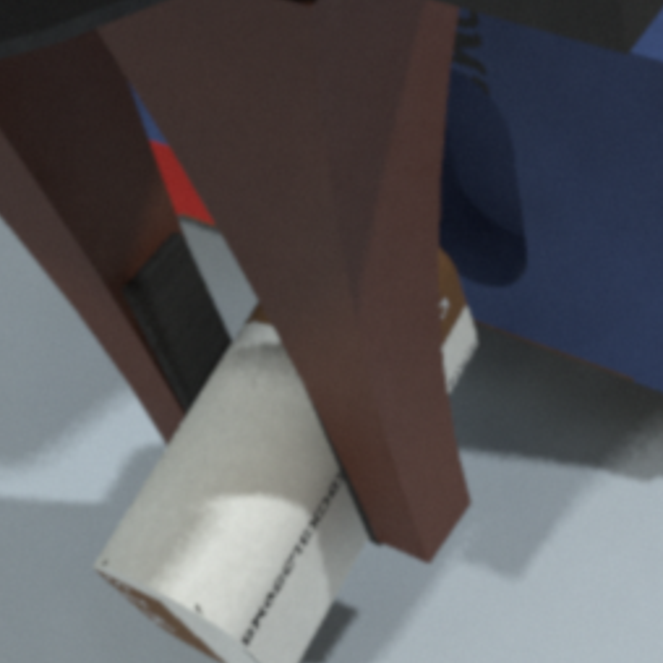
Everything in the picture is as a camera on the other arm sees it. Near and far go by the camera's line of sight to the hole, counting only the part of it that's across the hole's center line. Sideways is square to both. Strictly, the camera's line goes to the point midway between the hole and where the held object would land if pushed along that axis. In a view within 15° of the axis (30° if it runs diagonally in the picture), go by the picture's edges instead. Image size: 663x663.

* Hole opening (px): (458, 179)
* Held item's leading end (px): (401, 277)
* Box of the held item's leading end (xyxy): [320, 195, 477, 349]
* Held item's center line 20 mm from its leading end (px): (294, 457)
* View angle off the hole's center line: 53°
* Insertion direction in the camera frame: [0.50, -0.64, 0.59]
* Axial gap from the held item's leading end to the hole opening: 14.2 mm
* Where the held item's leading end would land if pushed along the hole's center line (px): (482, 188)
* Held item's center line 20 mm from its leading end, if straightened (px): (272, 418)

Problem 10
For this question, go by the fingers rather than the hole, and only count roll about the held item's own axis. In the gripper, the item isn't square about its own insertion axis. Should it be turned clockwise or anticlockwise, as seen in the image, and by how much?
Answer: anticlockwise, 10°

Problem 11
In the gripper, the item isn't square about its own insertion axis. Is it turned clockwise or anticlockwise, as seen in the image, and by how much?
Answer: clockwise, 10°

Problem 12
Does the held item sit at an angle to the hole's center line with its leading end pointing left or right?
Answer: Left

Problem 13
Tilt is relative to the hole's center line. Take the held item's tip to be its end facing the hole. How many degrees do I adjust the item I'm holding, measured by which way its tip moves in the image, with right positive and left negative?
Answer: 11°

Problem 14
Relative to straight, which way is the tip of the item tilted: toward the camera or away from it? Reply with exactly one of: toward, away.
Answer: toward

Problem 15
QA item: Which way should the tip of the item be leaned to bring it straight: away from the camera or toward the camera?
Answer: The tip should be leaned 14° away from the camera.

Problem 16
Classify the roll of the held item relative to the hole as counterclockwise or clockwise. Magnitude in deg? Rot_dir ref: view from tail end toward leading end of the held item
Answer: 10° clockwise

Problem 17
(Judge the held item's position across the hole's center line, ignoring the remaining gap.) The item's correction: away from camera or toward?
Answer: Away from the camera.

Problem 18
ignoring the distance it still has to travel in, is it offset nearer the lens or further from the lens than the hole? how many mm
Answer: nearer the lens, 1.5 mm
